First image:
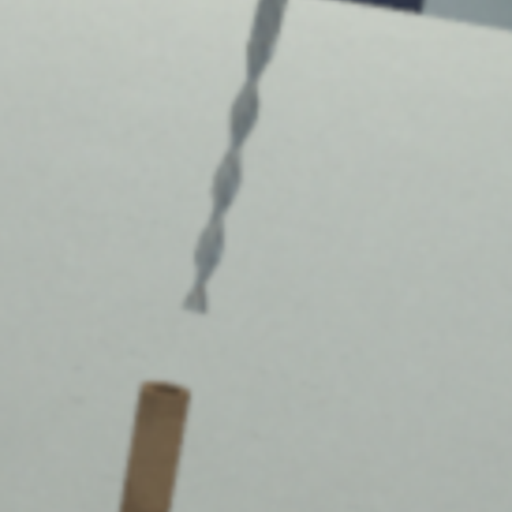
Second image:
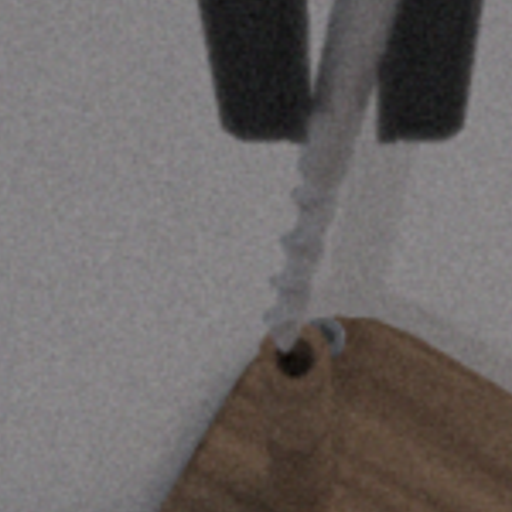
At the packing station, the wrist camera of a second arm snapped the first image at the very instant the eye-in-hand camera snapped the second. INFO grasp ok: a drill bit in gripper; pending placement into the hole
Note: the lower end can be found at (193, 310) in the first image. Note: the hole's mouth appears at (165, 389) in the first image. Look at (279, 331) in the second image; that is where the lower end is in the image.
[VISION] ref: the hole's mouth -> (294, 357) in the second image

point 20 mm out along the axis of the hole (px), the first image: (195, 216)
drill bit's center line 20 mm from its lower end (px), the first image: (239, 133)
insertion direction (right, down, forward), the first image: [-0.18, 0.95, 0.26]
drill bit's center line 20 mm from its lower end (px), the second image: (305, 230)
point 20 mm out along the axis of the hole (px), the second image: (290, 248)
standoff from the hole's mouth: 9.8 mm
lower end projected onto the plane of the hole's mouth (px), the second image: (282, 379)
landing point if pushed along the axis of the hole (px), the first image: (178, 395)
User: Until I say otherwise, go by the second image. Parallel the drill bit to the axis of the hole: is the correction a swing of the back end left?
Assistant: yes
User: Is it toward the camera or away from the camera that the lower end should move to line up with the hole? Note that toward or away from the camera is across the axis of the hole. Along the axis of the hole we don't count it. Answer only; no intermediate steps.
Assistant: away
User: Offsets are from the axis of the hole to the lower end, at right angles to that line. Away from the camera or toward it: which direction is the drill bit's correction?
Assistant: Away from the camera.
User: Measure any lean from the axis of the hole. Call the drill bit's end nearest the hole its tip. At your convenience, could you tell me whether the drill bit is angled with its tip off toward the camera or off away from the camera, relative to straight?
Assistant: Away
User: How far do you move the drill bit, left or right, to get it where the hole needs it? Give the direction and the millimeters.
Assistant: 1.1 mm right
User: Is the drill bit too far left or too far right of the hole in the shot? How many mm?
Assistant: Left, 1.1 mm
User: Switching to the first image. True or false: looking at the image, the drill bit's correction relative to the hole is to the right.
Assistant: False
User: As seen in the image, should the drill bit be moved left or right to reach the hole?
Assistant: Left
